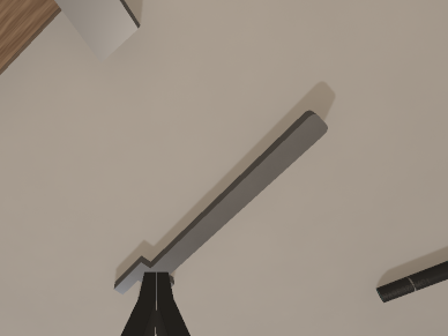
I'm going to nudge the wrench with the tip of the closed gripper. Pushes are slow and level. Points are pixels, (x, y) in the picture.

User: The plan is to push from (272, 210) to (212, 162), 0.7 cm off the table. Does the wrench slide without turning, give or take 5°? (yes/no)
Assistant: no

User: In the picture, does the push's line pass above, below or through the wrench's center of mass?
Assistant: Above it

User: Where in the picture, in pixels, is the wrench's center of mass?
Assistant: (201, 229)

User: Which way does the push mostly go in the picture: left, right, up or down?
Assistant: left
